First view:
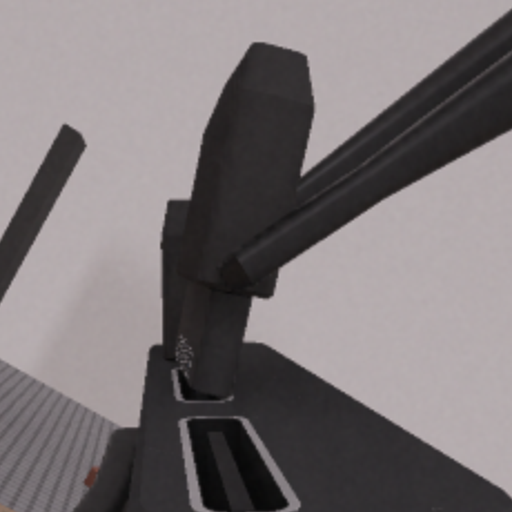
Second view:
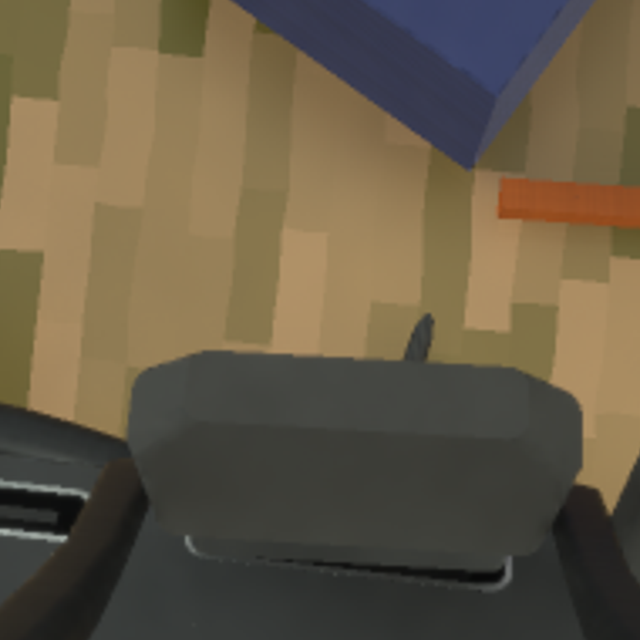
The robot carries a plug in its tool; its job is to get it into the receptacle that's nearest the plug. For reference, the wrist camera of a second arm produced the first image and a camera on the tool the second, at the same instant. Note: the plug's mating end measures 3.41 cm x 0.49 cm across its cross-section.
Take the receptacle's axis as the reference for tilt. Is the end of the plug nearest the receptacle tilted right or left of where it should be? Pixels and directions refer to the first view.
left
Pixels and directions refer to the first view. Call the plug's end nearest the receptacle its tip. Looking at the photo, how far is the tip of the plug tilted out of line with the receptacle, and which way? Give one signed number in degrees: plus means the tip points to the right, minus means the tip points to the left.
-13°
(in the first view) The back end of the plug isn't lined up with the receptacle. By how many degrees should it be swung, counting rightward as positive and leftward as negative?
-13°
